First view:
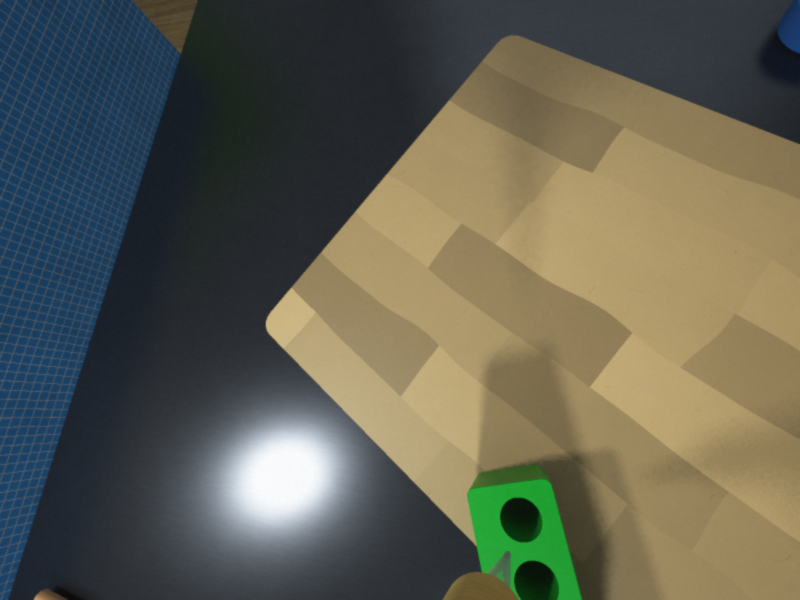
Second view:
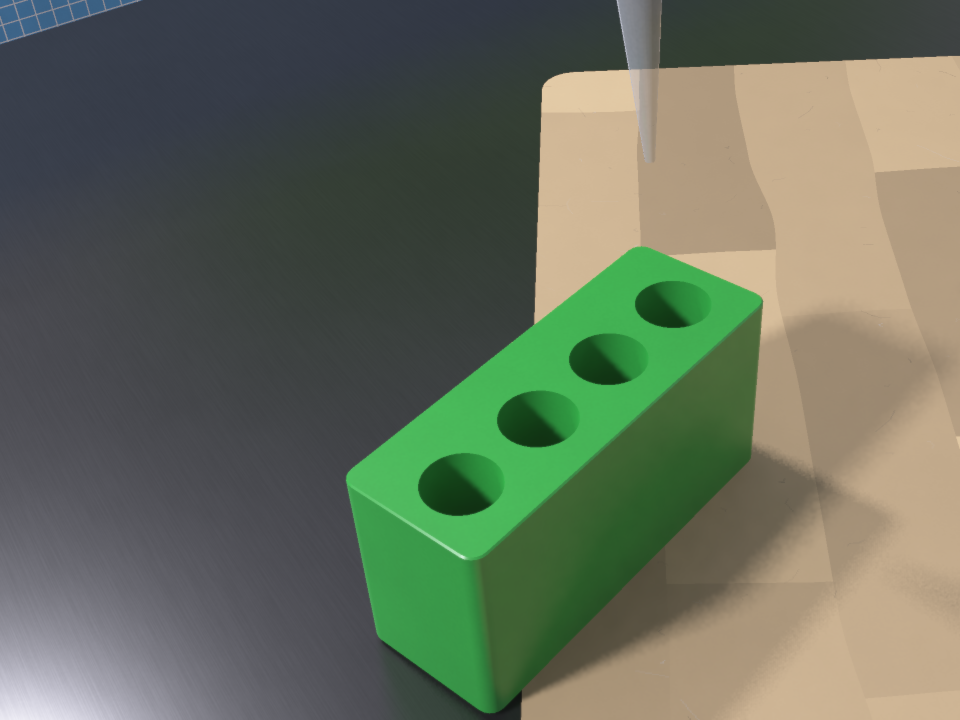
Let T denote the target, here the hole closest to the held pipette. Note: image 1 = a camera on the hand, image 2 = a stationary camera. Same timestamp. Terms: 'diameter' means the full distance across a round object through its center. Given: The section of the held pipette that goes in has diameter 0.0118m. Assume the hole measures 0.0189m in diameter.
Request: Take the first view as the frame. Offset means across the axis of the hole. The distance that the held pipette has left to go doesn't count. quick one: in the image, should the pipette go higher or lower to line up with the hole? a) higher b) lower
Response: a

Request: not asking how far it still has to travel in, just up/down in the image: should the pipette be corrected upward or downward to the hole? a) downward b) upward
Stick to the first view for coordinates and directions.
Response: b
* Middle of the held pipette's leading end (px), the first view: (507, 554)
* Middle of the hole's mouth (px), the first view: (520, 519)
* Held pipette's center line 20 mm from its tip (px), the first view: (500, 574)
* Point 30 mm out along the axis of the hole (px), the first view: (522, 539)
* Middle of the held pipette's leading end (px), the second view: (650, 160)
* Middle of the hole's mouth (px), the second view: (673, 303)
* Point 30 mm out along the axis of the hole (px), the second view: (675, 202)
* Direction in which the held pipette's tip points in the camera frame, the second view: [0.13, 0.80, 0.58]
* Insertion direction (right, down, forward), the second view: [0.08, 0.76, 0.65]
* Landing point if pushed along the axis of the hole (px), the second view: (649, 298)
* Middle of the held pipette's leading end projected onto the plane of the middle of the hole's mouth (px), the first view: (508, 525)
